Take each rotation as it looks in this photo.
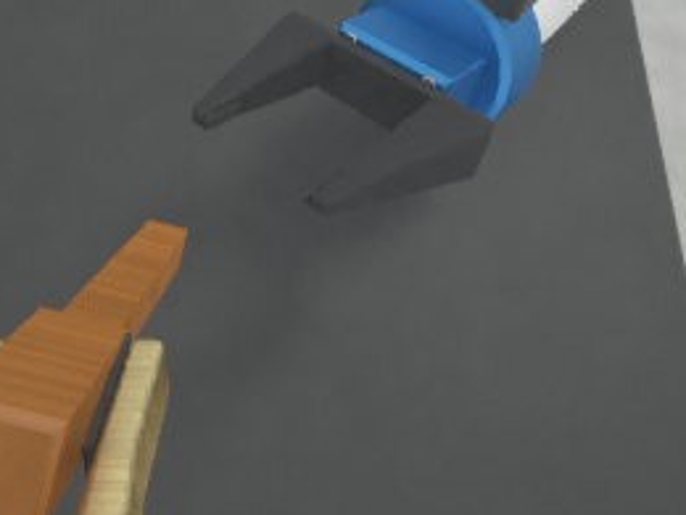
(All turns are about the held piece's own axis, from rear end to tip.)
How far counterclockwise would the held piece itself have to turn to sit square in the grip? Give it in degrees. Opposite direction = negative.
14
